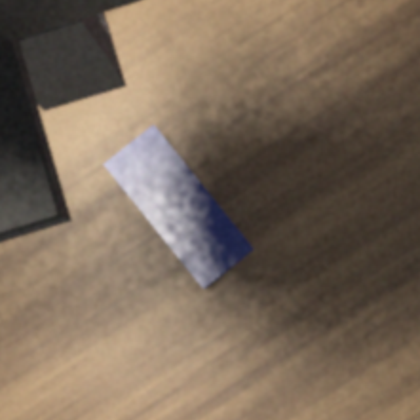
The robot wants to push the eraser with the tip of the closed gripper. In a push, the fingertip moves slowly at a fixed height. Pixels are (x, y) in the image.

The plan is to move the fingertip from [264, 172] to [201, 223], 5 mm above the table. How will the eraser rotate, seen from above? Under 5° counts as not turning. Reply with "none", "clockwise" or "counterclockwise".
clockwise
